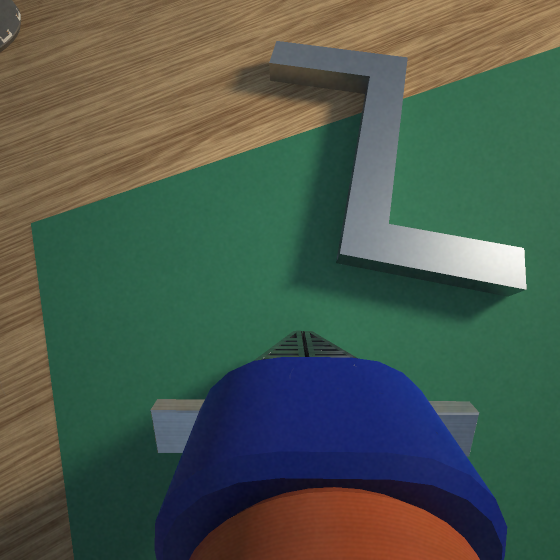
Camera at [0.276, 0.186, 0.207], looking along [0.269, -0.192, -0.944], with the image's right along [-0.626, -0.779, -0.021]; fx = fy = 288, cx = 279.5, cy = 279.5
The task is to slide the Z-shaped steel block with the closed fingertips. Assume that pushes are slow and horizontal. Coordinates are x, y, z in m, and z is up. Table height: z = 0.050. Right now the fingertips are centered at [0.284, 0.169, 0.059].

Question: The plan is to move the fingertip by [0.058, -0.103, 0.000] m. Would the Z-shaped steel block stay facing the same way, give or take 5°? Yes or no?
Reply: Yes

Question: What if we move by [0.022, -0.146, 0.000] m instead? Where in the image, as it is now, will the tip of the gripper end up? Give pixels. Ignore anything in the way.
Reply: [458, 167]

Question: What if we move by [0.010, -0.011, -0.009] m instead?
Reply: [306, 318]
